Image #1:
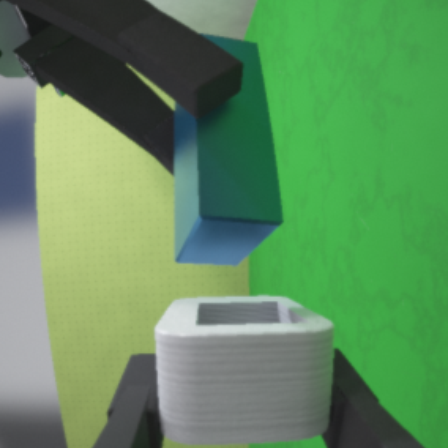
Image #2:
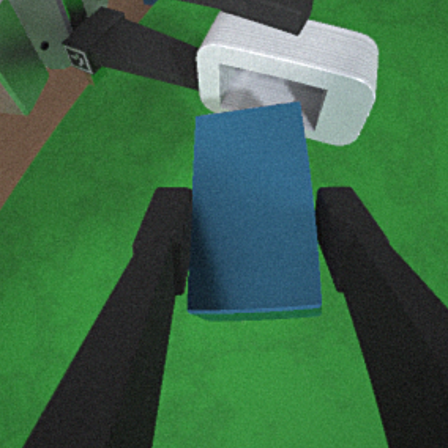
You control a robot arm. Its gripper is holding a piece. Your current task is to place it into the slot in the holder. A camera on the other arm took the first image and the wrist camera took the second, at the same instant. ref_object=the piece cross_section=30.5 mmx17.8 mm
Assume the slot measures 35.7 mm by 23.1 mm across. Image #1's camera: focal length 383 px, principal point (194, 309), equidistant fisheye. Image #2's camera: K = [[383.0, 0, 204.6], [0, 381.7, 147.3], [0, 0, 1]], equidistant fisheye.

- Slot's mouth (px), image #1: (244, 311)
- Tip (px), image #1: (222, 246)
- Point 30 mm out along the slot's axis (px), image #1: (241, 187)
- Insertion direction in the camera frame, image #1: [0.03, 0.99, 0.14]
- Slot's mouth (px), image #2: (269, 99)
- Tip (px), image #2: (252, 124)
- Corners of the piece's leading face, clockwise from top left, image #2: (199, 115), (297, 101), (302, 133), (213, 144)
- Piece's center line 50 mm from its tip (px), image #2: (258, 290)
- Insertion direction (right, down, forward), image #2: [0.34, -0.80, 0.49]
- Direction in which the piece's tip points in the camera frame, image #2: [0.03, -0.84, 0.54]
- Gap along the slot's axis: 16 mm
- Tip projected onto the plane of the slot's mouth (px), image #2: (265, 87)
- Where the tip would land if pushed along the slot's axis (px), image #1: (224, 312)
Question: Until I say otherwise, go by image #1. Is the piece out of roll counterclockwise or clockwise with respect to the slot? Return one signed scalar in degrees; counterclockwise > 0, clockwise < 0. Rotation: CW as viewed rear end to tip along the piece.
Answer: 14
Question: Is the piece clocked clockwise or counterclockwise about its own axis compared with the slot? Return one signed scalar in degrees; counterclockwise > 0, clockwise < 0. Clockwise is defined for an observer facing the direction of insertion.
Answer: 14
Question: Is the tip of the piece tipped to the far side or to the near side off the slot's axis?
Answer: Near side
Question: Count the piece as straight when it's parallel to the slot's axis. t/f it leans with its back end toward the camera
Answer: false
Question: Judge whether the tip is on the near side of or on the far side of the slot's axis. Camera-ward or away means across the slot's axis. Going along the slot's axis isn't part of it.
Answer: Near side
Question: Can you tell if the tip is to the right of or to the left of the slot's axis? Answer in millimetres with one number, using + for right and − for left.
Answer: -5
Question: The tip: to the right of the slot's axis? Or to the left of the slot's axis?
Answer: Left
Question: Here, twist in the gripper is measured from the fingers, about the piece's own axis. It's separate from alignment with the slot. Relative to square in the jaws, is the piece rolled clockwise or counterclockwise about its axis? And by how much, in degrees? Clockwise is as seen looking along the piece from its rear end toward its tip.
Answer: Counterclockwise, 14°
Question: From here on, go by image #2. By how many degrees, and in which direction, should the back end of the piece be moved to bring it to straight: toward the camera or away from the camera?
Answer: 3°, away from the camera
